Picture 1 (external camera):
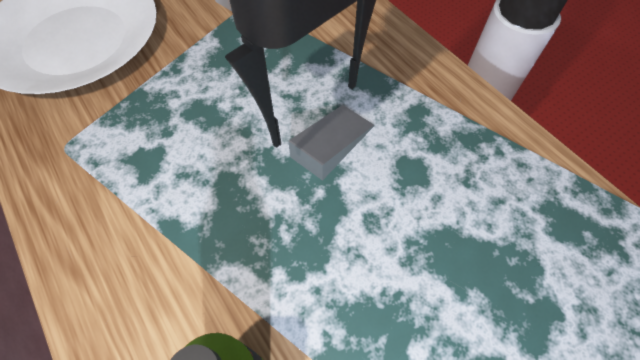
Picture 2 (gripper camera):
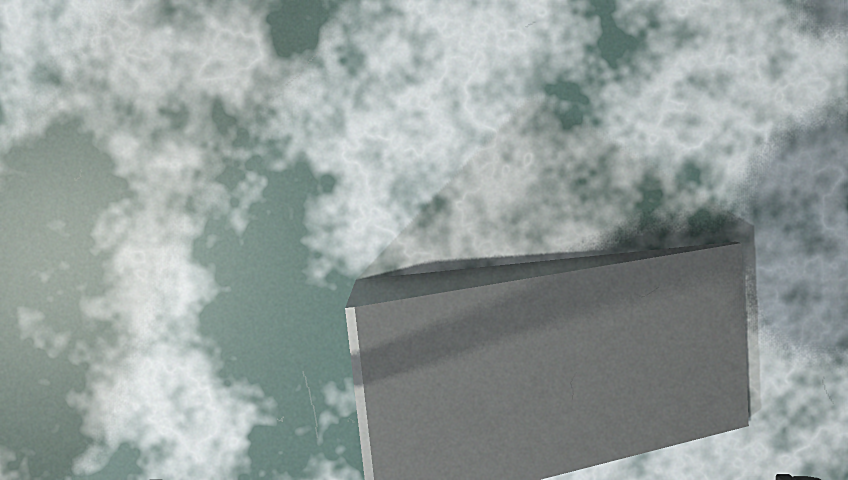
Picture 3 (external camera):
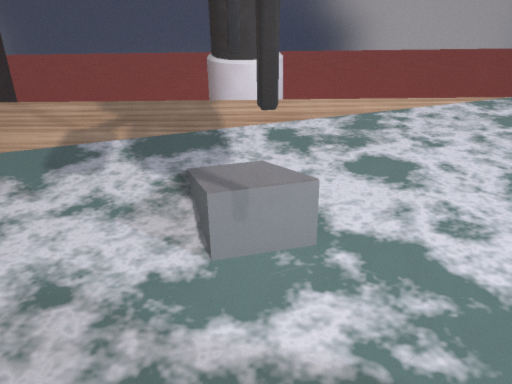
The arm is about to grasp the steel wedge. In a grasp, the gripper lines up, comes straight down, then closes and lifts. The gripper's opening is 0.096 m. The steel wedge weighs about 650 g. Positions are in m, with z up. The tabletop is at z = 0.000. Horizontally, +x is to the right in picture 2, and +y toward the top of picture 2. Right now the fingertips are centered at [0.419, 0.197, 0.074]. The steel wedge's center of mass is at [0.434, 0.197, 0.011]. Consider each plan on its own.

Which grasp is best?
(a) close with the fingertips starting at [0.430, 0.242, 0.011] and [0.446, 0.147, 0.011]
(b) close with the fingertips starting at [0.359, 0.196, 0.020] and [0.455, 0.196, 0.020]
(a)

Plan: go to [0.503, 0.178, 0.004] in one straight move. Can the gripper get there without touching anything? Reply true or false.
false

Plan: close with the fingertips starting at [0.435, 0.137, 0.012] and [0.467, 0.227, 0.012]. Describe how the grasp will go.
It slips out of the fingers as they lift.

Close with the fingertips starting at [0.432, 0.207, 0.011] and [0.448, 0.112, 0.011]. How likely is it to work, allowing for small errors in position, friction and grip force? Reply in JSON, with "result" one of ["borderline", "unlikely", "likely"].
{"result": "unlikely"}

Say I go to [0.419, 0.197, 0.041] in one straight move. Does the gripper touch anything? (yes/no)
no

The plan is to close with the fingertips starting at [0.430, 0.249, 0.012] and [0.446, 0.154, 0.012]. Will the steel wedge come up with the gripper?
Yes
